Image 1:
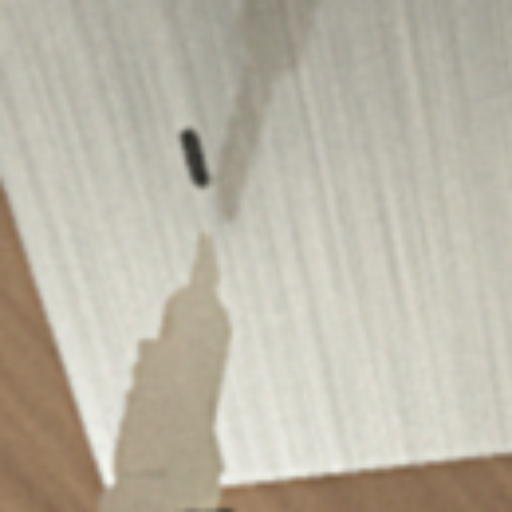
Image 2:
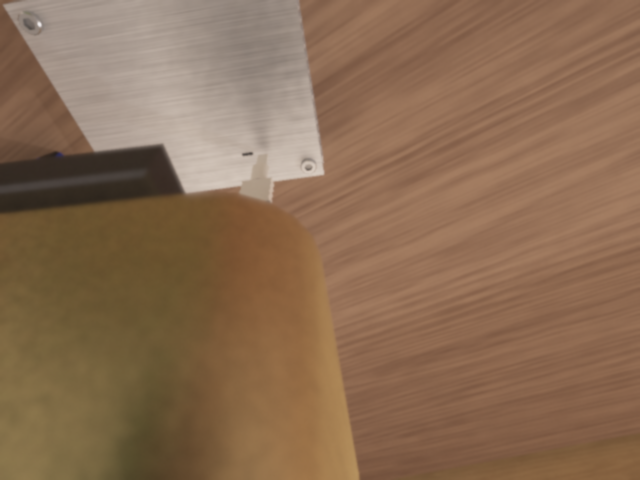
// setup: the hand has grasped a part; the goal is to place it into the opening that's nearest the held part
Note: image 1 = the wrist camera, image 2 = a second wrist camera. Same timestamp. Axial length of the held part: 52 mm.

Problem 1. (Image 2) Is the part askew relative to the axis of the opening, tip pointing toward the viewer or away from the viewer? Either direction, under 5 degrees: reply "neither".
neither

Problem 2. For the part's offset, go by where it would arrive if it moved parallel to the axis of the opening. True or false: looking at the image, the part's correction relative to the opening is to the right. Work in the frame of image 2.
False

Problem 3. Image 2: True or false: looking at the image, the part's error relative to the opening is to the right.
True

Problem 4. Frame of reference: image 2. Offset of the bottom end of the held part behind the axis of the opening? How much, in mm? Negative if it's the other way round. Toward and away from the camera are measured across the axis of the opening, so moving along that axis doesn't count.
-3
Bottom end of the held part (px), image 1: (210, 255)
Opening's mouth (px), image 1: (194, 158)
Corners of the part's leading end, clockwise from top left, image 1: (198, 231), (210, 229), (222, 278), (210, 280)
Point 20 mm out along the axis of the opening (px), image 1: (163, 310)
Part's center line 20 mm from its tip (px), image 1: (181, 414)
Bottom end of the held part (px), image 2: (262, 155)
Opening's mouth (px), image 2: (247, 154)
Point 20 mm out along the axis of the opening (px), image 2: (240, 183)
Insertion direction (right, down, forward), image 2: [-0.02, -0.68, 0.73]
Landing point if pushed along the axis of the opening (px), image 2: (263, 152)
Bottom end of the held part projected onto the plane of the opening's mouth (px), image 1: (213, 238)
